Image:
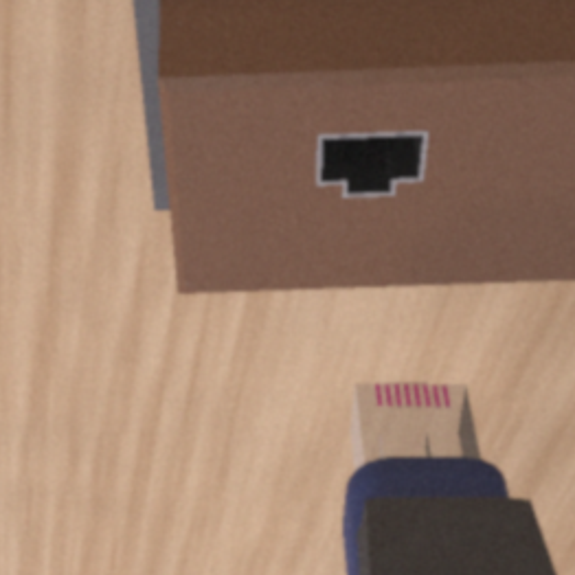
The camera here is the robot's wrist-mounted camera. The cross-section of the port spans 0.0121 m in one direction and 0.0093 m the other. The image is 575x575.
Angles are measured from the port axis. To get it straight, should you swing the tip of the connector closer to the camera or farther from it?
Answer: closer
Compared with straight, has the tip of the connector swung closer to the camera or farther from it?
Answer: farther
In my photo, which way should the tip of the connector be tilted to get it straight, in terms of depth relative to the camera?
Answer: Toward the camera
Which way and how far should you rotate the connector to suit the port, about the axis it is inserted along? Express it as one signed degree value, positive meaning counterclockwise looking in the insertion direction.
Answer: +3°
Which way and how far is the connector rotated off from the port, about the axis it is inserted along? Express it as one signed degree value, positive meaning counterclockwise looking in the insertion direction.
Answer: -3°
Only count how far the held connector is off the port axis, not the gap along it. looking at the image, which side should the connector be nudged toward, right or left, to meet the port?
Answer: left
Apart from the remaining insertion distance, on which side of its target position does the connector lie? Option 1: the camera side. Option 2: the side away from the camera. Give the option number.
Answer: 2
